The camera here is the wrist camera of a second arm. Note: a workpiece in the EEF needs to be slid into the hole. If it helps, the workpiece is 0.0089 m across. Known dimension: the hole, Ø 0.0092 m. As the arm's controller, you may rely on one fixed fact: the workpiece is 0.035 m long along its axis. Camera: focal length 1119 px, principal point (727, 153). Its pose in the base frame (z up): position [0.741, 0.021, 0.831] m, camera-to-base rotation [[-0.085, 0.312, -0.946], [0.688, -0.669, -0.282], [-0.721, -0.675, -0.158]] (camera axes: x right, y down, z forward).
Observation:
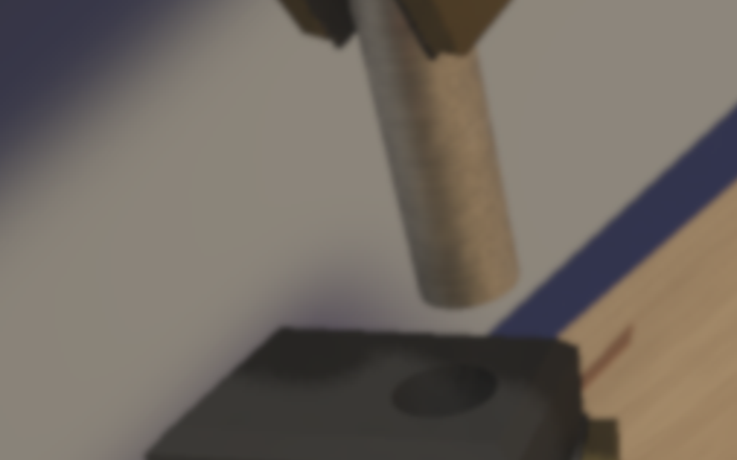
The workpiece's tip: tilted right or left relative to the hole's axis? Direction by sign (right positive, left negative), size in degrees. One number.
+6
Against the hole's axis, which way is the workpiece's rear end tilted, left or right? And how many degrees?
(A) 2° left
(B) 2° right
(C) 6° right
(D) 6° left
D
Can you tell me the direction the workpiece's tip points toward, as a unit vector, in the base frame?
[-0.13, -0.67, -0.73]
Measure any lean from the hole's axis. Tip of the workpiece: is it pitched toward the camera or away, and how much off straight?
Away, 6°
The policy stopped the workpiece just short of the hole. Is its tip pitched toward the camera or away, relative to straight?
Its tip is pitched away from the camera.
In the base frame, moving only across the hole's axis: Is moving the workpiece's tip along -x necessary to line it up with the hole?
No
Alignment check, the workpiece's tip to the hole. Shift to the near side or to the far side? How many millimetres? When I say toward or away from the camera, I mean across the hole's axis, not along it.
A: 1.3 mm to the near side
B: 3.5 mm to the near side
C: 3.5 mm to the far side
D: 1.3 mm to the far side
B
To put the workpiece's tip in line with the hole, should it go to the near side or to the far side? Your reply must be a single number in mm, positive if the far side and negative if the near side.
-3.5
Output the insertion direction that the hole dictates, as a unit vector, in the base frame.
[0.00, -0.71, -0.70]
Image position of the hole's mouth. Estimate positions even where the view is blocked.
(445, 389)
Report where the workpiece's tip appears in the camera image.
(470, 281)
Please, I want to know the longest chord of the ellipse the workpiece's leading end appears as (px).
103
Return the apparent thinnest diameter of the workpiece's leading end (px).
50
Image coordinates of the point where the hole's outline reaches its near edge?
(447, 416)
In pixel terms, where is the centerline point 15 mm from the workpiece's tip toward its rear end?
(437, 128)
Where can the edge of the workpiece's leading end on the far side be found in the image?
(466, 257)
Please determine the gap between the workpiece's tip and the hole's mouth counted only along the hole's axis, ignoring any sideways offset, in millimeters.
8.4
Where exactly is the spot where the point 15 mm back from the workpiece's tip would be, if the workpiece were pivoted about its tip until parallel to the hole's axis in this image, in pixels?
(453, 120)
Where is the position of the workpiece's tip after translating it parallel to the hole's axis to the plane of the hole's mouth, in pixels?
(478, 365)
